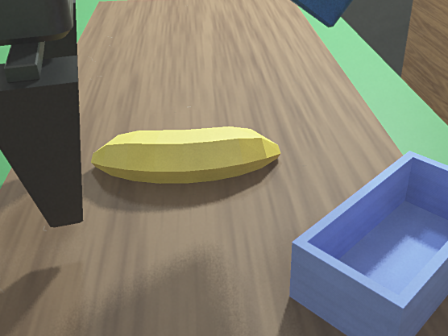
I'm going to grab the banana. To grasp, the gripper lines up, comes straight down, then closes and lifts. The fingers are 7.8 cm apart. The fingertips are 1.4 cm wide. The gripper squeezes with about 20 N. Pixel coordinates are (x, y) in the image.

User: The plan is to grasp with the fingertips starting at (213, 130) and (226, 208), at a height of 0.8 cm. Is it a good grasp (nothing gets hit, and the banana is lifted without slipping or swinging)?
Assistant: Yes.
